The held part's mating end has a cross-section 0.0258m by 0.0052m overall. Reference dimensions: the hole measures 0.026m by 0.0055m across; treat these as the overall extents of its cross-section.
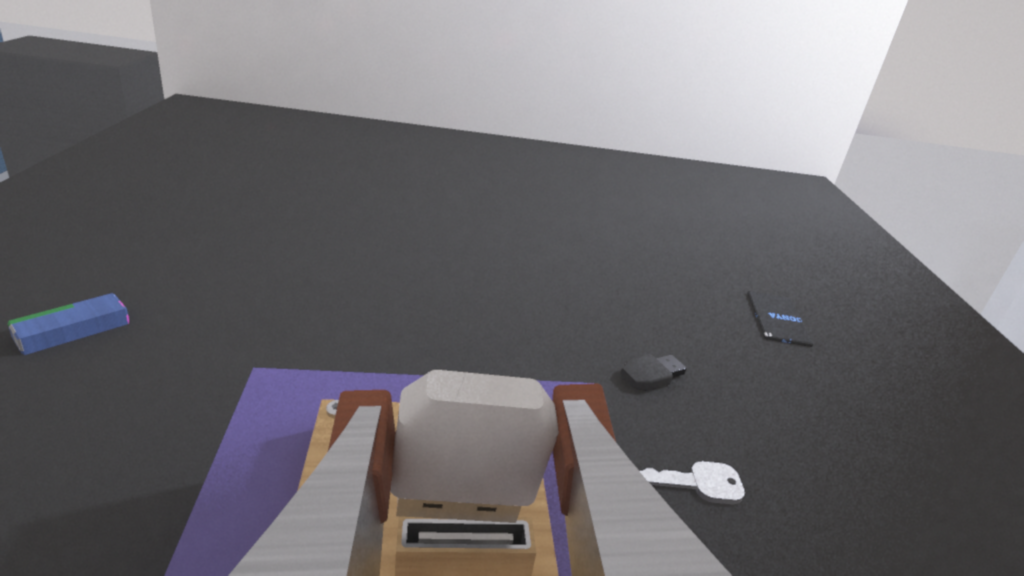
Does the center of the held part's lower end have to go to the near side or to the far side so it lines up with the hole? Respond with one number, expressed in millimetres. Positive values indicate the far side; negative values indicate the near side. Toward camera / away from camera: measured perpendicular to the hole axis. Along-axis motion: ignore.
-1

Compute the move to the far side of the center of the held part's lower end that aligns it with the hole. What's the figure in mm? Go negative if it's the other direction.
-1

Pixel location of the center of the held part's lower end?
x=456, y=509

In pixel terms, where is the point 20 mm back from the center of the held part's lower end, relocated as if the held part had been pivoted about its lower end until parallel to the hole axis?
x=464, y=441

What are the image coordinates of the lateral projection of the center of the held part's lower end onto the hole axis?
x=468, y=516

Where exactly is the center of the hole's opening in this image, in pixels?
x=466, y=533

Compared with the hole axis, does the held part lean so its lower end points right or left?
left

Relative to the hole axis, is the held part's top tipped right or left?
right

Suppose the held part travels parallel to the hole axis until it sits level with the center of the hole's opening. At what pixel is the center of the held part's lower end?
x=454, y=527

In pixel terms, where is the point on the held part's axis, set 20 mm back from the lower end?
x=471, y=449

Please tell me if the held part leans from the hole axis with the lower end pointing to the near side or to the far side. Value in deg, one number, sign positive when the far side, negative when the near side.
5

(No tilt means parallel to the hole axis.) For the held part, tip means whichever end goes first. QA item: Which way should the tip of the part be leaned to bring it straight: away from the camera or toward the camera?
The tip should be leaned 5° toward the camera.

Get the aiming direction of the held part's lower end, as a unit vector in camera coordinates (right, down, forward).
[-0.19, 0.79, 0.58]

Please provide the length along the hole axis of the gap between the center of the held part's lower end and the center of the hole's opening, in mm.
6

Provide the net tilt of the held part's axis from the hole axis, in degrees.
7
